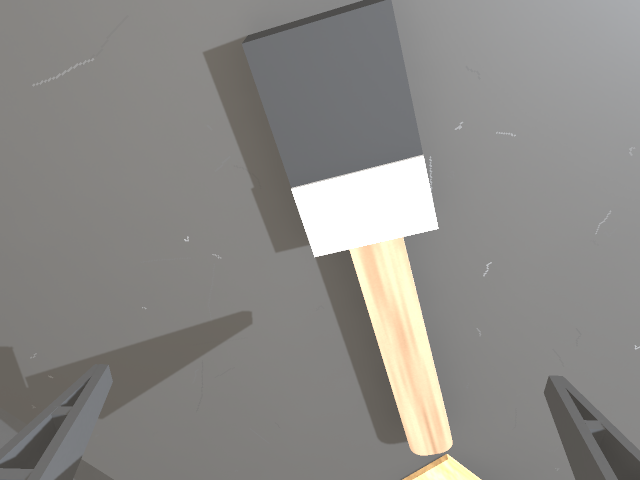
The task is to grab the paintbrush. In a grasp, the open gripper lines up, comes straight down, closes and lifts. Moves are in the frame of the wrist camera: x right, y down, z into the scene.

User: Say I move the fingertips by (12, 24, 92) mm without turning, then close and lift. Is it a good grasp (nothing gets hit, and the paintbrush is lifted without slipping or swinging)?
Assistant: Yes.
